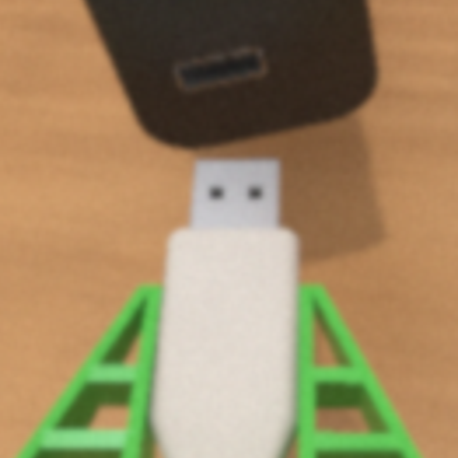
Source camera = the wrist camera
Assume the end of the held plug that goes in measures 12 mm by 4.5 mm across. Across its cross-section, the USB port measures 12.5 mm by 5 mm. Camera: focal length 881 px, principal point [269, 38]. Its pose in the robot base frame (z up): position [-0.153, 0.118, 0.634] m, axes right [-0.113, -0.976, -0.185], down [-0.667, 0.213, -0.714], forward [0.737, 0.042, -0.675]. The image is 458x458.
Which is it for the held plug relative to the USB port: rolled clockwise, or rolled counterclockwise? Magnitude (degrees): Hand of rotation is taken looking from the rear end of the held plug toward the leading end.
8.6° clockwise
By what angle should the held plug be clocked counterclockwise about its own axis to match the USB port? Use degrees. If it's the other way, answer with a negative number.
8.6
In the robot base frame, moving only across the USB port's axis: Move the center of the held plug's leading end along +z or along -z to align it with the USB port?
+z
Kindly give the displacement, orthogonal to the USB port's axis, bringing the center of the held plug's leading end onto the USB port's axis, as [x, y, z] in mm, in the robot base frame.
[0.0, 0.0, 7.1]
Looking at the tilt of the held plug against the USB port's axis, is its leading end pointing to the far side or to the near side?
Near side
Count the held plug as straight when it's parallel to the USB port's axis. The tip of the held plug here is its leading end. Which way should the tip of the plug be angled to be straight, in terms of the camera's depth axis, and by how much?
Away from the camera, 4.7°
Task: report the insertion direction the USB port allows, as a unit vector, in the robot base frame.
[1.00, 0.00, 0.00]
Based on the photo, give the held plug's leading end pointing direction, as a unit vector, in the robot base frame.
[0.99, -0.15, 0.06]
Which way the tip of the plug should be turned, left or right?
It should be turned to the left.
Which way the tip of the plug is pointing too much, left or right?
It points too much to the right.
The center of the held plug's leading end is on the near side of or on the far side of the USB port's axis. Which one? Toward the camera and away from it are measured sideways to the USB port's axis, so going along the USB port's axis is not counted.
Far side
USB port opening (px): [220, 69]
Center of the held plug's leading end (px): [238, 168]
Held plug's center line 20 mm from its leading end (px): [231, 297]
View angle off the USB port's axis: 44.1°
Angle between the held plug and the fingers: 0.0°
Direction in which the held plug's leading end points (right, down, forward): [0.02, -0.73, 0.68]
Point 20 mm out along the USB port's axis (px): [231, 174]
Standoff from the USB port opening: 13.3 mm
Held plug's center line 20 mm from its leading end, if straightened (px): [252, 290]
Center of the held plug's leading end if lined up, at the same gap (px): [227, 136]
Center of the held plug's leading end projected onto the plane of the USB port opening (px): [230, 101]
